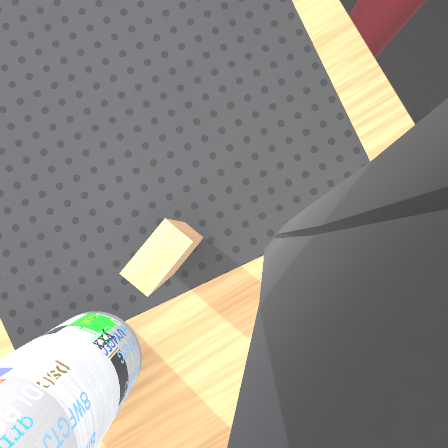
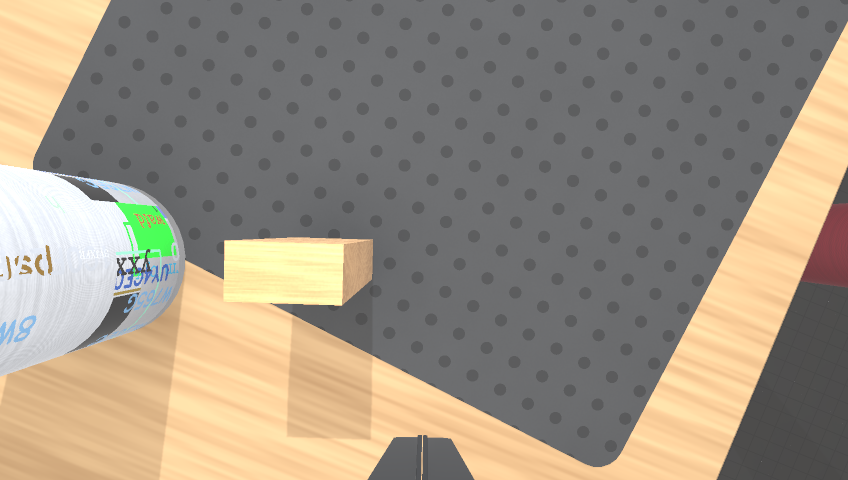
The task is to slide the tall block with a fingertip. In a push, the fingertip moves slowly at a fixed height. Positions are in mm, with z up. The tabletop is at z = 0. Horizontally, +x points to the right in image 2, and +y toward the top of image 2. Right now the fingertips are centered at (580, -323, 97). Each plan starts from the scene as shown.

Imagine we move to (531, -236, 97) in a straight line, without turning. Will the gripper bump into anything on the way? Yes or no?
No

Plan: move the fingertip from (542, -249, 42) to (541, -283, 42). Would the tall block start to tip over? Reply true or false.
true
